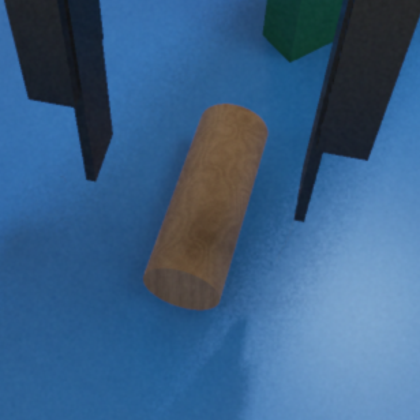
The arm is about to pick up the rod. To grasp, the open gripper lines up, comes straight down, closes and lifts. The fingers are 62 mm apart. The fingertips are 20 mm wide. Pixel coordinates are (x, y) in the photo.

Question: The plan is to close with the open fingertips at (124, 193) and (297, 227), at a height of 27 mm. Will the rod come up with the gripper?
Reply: No.
